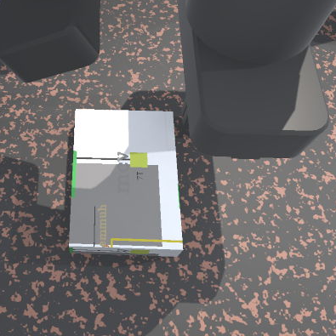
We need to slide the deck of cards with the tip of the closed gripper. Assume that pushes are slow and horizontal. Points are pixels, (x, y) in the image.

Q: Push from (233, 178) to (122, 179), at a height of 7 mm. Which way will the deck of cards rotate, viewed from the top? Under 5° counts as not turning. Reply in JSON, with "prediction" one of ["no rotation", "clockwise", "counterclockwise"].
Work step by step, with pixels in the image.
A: In the image, it goes mostly left.
The center of mass is at (123, 179).
The push's line passes through the center of mass.
Pushing left, through the center of mass, slides it with almost no turn.
Answer: {"prediction": "no rotation"}
